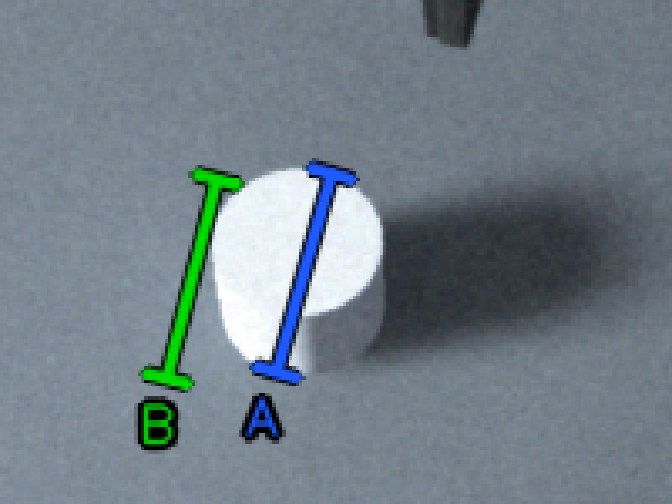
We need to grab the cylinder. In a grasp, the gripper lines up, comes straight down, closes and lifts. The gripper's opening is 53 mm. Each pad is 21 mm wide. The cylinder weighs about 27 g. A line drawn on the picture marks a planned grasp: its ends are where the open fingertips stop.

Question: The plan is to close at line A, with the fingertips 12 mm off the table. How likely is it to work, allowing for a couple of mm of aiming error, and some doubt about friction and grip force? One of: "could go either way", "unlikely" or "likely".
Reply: likely
